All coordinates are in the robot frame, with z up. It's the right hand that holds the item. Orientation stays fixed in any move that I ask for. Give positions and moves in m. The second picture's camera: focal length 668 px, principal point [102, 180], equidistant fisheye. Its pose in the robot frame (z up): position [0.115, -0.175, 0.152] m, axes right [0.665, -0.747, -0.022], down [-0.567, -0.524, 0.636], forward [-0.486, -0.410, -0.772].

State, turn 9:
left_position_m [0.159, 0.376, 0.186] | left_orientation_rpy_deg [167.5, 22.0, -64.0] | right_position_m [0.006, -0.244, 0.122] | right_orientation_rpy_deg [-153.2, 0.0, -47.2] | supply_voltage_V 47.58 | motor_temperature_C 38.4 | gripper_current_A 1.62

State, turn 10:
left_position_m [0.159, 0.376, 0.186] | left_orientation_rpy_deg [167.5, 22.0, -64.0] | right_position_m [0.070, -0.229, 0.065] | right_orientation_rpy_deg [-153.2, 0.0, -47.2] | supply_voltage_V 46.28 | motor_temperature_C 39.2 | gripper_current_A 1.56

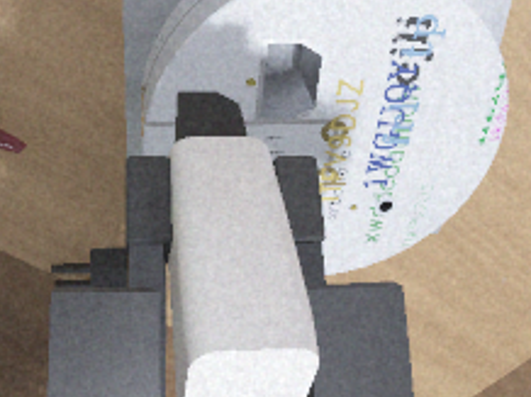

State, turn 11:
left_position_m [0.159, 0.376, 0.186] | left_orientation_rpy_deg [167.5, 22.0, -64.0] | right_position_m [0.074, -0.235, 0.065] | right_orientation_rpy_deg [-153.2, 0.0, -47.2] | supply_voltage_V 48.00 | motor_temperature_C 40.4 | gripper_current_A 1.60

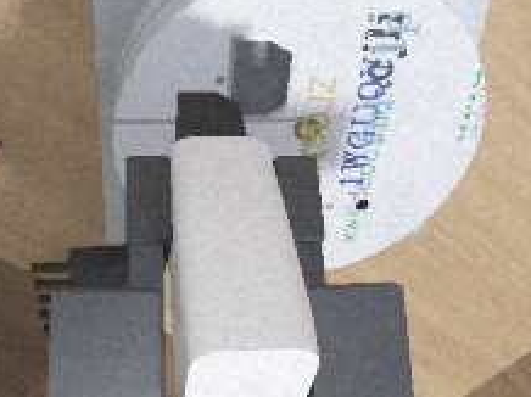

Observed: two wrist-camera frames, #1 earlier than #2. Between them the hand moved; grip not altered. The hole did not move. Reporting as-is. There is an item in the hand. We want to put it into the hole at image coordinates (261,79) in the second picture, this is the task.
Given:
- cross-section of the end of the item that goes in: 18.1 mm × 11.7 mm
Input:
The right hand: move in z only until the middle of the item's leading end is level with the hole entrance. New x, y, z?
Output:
[0.074, -0.235, 0.046]
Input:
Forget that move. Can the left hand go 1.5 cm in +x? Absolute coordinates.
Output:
[0.174, 0.376, 0.186]
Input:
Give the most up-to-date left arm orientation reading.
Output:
[167.5, 22.0, -64.0]
